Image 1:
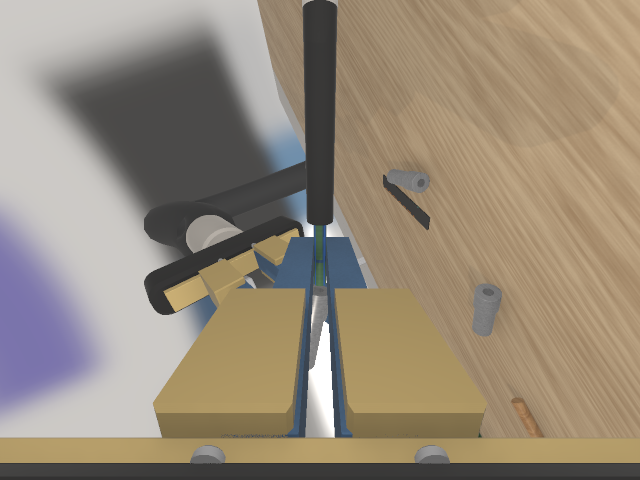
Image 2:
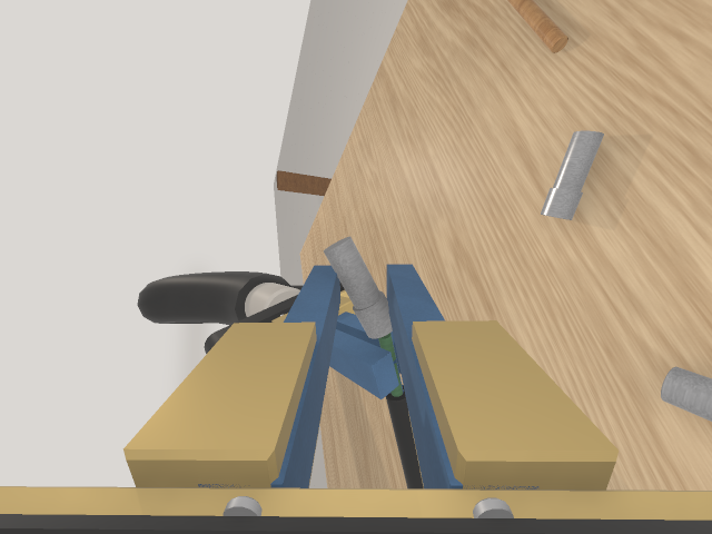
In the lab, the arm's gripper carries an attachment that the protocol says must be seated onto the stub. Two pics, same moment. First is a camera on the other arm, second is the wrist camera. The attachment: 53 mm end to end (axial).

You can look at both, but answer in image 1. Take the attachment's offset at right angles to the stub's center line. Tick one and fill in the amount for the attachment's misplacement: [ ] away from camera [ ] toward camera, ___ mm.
Away from camera, 2 mm

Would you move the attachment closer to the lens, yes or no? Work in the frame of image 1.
Yes

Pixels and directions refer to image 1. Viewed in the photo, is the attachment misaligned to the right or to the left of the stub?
Left

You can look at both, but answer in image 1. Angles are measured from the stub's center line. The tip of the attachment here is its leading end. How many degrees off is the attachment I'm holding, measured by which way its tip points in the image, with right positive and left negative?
11°

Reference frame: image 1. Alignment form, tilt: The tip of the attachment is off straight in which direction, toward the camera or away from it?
The tip is off straight by 10° away from the camera.

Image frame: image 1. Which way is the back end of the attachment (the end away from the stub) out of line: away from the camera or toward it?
Toward it
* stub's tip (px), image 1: (319, 283)
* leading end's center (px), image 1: (317, 289)
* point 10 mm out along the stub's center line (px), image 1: (319, 296)
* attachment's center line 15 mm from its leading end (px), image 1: (313, 311)
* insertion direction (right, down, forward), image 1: [0.00, -0.93, -0.36]
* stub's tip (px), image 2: (384, 335)
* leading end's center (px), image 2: (382, 328)
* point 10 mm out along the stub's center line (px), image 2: (381, 319)
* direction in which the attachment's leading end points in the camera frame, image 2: [0.46, 0.86, 0.23]
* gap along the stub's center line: 6 mm
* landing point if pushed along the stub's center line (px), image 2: (384, 337)
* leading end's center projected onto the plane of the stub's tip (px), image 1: (317, 281)

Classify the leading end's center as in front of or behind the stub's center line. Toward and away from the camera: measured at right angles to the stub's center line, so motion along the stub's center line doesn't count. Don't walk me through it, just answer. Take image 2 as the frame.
in front

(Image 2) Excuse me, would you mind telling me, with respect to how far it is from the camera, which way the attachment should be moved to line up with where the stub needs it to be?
Farther from the camera
